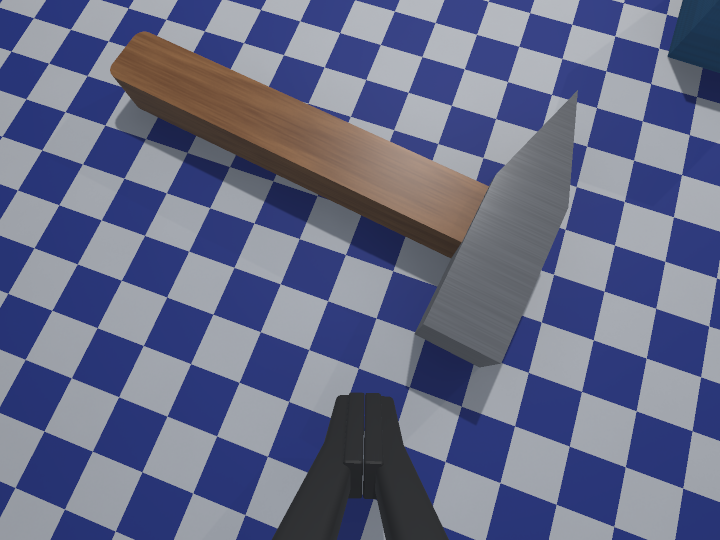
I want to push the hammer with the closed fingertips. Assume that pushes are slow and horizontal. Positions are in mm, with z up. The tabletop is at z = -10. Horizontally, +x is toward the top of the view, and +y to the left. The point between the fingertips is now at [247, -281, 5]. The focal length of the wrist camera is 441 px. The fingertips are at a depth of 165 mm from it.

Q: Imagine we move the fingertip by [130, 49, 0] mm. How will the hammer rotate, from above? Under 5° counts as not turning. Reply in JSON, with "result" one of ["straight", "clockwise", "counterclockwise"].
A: {"result": "clockwise"}

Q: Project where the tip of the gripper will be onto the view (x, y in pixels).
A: [256, 107]
